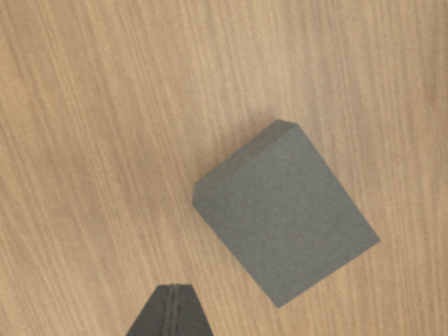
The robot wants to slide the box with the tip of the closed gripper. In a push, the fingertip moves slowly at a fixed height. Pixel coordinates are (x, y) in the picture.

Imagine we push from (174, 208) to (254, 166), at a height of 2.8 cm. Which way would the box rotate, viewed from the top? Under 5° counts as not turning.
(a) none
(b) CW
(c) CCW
b
